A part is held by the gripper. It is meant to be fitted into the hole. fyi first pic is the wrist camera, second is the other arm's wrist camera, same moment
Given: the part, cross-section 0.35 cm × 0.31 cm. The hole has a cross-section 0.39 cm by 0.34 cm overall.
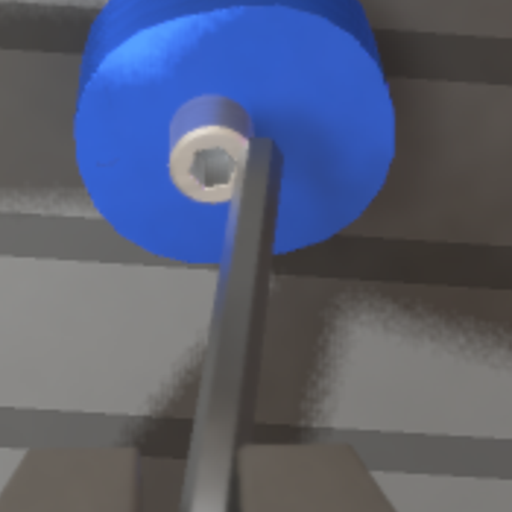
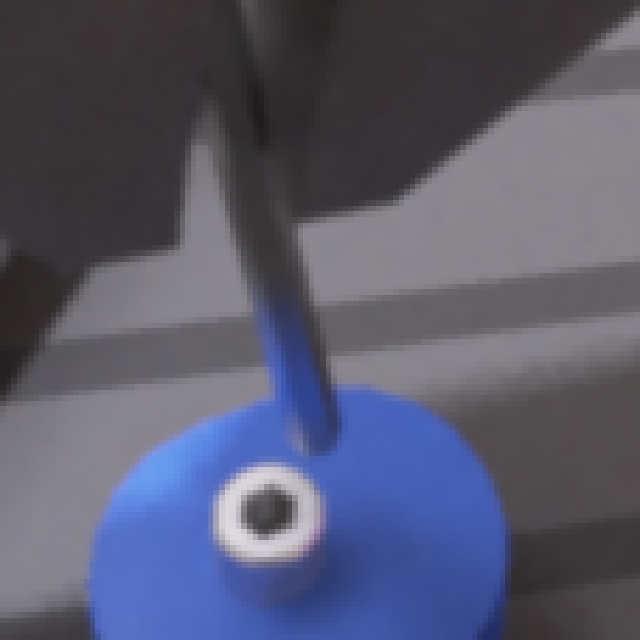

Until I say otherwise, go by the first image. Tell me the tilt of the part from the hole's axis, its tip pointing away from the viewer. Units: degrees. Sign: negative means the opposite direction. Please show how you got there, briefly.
If it were straight, the part would be seen about 32° from end-on
It's seen about 33° from end-on
Its rear end leans 33 - 32 = 1° away from the viewer, so its tip points toward the viewer
=> -1
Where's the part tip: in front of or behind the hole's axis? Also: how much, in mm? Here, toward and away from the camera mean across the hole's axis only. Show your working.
The first image: tip at (261, 153), hole at (213, 168)
The second image: tip at (316, 435), hole at (268, 511)
Let g be the gap along the axis, d the offset away from the first image's camera, and s the offset to the right in the first image
s ≈ 3.9 mm
In the first image it looks -0.9 mm out along the axis: 0.53 g + 0.85 d - 0.02 s = -0.9
In the second image it looks 4.3 mm out along the axis: 0.51 g - 0.83 d + 0.21 s = 4.3
Solving: g = 2.6 mm, d = -2.6 mm
=> 2.6 mm in front
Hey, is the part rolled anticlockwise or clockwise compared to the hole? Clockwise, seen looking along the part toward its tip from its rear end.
clockwise
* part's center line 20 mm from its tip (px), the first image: (237, 328)
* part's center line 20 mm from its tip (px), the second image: (272, 263)
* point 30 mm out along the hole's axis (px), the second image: (262, 219)
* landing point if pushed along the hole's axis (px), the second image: (316, 458)
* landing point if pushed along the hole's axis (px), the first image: (259, 135)
